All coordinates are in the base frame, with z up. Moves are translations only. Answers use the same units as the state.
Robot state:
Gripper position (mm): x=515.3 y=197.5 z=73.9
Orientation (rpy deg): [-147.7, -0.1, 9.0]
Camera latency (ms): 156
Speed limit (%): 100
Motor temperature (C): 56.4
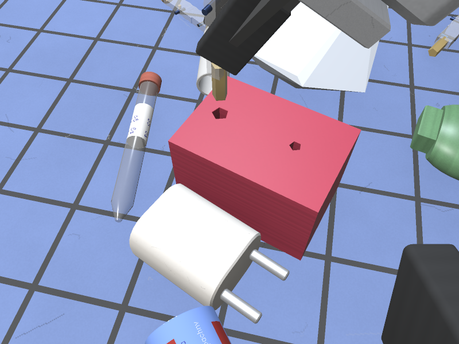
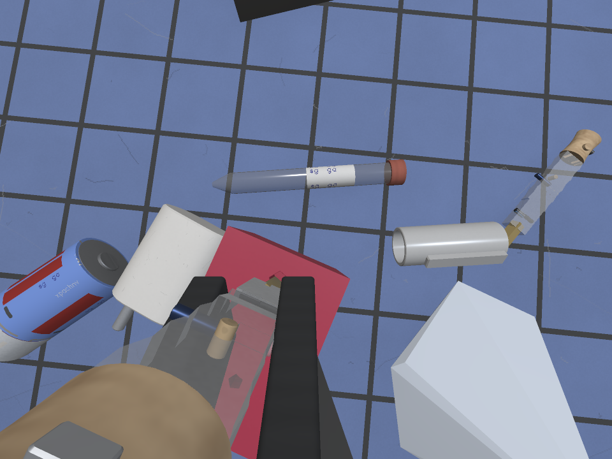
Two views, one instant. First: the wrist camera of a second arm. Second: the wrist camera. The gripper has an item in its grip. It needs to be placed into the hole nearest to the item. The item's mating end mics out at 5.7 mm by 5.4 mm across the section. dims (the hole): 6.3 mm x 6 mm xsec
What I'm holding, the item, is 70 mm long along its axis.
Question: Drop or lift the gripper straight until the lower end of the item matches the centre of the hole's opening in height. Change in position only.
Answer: x=0.0 y=0.0 z=-9.6
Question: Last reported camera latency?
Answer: 156 ms
